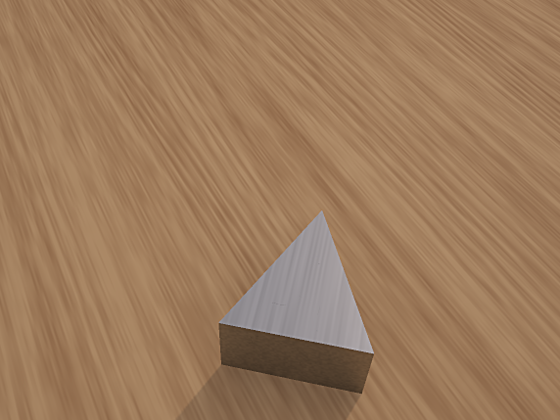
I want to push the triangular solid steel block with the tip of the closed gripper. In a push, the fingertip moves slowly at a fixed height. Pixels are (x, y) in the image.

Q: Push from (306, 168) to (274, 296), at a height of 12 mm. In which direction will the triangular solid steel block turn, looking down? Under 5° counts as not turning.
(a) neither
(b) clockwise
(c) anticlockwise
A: a
